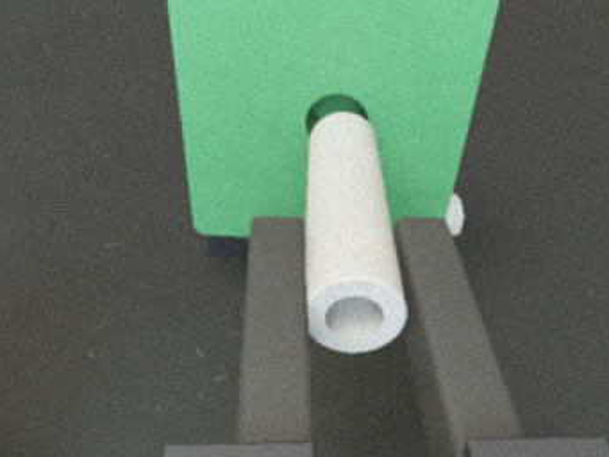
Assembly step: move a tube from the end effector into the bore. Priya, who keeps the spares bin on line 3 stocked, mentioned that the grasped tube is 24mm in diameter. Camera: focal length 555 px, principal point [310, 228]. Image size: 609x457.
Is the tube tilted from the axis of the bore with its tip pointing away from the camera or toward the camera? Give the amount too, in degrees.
Away, 4°
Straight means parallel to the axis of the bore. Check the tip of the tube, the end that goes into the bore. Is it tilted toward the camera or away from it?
Away from it
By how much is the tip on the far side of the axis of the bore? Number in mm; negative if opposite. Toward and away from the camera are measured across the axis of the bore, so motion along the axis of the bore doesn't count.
0.8
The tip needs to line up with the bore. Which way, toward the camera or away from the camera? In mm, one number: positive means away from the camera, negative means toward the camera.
-0.8
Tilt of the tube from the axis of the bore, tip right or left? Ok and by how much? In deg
Left, 1°
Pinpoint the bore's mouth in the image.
[336, 123]
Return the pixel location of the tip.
[342, 143]
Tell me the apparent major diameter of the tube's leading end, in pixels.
66 px
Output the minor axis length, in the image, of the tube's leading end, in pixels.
59 px
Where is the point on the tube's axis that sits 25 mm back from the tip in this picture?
[344, 177]
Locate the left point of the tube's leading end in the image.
[309, 144]
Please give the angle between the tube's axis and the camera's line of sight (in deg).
26°
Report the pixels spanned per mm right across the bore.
2.6
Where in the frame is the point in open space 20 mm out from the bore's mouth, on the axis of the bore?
[336, 149]
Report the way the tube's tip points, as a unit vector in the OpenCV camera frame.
[0.02, -0.57, 0.82]
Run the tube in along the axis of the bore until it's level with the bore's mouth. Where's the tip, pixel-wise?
[342, 124]
